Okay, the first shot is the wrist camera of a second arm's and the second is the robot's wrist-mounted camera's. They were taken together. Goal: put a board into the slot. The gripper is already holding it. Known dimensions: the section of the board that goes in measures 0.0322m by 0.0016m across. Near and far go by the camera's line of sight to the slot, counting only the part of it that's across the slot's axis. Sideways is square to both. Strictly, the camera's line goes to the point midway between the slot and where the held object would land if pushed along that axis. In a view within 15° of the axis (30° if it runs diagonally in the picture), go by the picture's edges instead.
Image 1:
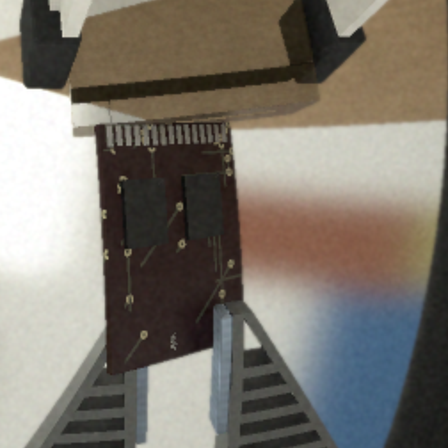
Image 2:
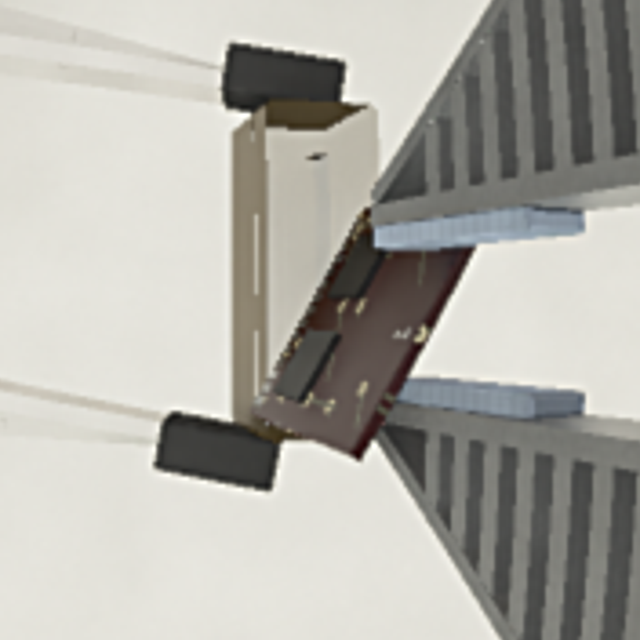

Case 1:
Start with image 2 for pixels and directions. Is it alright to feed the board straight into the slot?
No. Twist the board 30 degrees anticlockwise, as seen from its rear end. Shift the board 5.6 mm toward the top of the picture and 2.7 mm further from the camera. Then push it straight in.

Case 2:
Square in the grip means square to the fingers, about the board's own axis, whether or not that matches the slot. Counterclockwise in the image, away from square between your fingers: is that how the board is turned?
No

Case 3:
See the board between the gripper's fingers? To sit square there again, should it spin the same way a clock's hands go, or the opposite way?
It should spin the opposite way to a clock's hands, by 30°.
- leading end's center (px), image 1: (167, 123)
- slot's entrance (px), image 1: (194, 121)
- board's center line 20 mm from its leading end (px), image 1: (176, 231)
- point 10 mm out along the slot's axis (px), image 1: (200, 173)
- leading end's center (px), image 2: (310, 312)
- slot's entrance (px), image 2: (325, 270)
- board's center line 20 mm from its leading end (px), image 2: (357, 313)
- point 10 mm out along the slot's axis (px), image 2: (348, 267)
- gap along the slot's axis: 0.2 mm
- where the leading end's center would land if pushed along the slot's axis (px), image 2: (310, 312)
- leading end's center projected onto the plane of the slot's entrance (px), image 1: (167, 122)

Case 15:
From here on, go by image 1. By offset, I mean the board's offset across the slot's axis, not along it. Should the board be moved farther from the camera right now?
Yes

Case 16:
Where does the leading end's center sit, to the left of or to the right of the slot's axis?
left

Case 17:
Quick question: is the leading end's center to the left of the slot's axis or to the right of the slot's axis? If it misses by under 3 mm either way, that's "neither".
left
